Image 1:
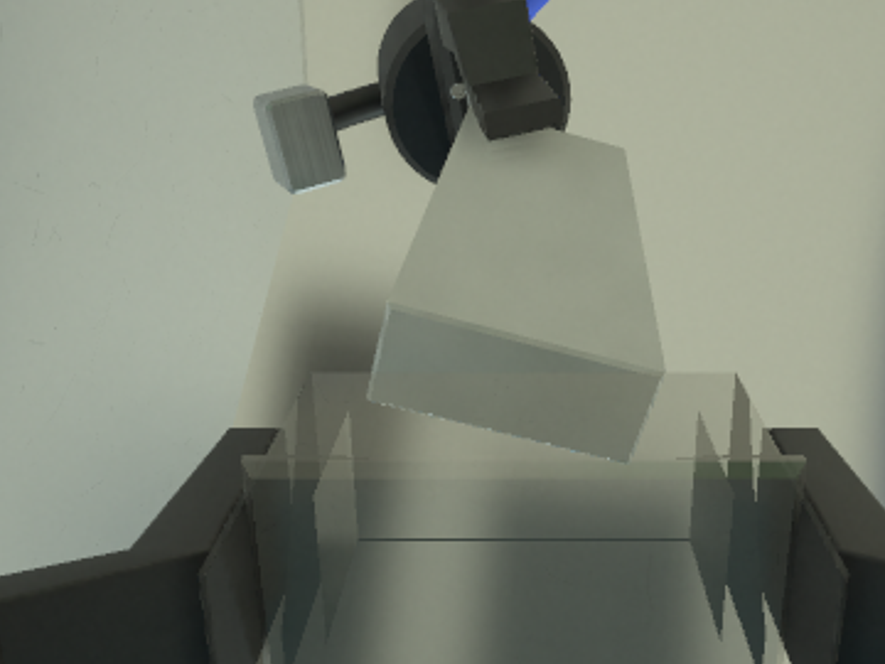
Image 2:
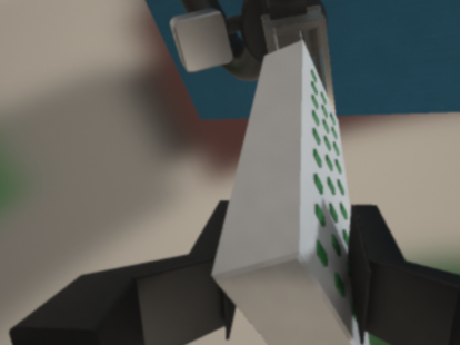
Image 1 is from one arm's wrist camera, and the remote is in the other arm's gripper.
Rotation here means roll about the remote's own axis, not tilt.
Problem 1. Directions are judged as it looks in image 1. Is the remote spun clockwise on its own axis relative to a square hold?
Yes

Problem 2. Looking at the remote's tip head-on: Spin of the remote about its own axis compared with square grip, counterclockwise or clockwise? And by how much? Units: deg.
Clockwise, 24°

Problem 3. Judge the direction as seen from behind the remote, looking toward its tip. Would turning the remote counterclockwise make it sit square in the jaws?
No

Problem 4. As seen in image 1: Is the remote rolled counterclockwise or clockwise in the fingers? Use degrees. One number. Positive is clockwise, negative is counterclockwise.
24
